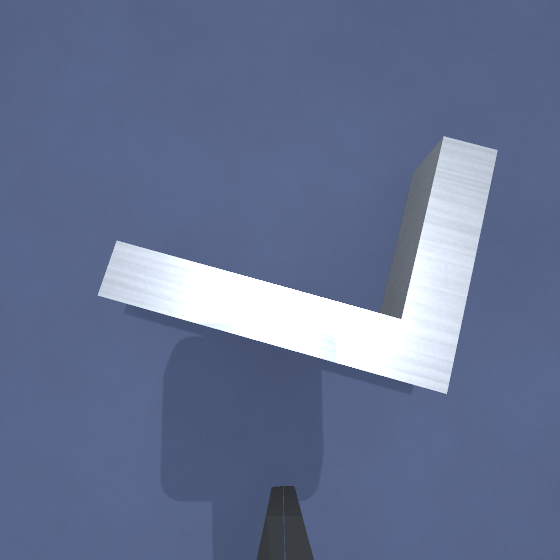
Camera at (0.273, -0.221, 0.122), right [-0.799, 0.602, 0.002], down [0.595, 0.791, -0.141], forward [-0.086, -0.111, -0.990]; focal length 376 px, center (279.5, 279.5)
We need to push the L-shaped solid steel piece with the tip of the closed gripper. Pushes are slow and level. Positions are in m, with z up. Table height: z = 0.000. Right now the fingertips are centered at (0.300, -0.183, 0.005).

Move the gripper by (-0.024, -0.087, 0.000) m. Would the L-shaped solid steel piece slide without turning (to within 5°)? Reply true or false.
false

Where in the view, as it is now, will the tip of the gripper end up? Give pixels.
(180, 215)

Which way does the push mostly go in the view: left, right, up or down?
up

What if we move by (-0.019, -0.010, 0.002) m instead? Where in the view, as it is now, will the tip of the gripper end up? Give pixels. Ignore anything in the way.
(315, 423)
